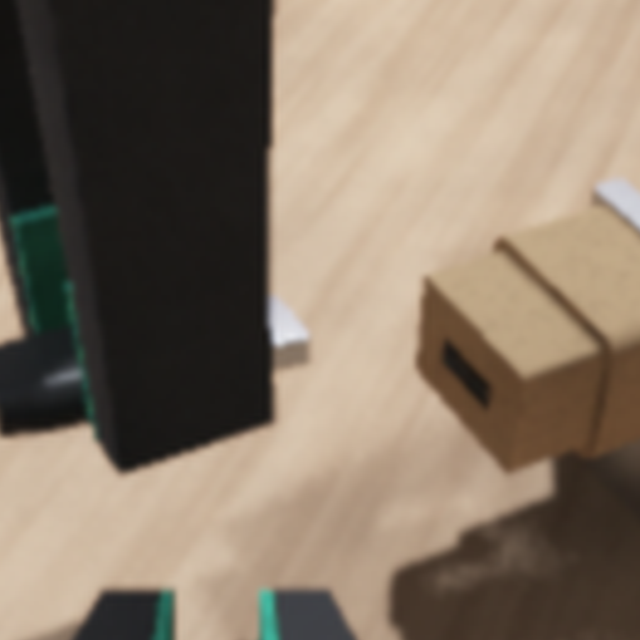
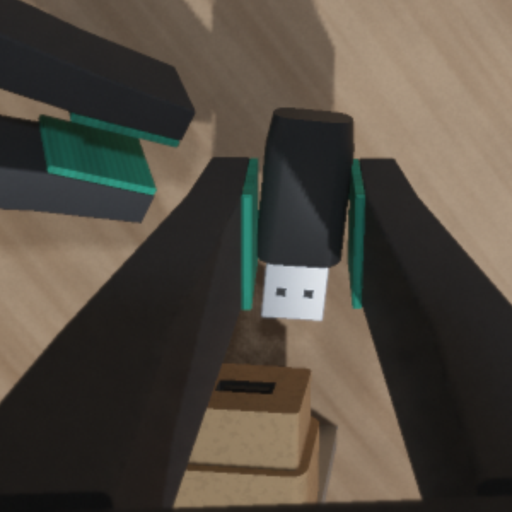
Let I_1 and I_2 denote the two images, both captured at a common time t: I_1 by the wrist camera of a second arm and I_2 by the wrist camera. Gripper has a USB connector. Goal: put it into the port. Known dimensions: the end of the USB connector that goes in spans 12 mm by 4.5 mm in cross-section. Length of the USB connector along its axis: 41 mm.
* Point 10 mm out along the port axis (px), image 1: (404, 395)
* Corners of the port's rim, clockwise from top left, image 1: (444, 335), (491, 387), (488, 413), (441, 361)
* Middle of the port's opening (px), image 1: (466, 374)
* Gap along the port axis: 21.3 mm
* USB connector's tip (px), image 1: (294, 329)
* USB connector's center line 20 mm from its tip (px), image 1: (150, 359)
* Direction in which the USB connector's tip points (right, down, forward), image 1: [0.91, -0.23, 0.35]
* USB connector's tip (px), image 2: (292, 313)
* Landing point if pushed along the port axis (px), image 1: (429, 286)
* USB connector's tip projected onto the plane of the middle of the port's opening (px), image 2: (290, 410)

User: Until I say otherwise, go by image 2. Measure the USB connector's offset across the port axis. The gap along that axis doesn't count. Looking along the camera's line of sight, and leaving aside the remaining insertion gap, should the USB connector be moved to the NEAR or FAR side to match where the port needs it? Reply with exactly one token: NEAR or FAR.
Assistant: FAR

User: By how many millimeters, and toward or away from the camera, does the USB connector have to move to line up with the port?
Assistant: 9.6 mm away from the camera.

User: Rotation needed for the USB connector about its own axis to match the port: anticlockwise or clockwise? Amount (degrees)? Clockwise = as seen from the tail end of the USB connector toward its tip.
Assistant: 9° clockwise

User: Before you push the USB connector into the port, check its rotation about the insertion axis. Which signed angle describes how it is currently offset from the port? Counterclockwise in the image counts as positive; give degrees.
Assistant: +9°

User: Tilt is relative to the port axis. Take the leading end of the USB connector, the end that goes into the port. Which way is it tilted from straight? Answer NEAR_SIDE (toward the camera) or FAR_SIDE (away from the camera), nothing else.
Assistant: FAR_SIDE
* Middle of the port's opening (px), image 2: (245, 386)

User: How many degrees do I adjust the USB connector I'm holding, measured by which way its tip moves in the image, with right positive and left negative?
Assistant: 5°

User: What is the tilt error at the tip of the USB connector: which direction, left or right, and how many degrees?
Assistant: Left, 5°
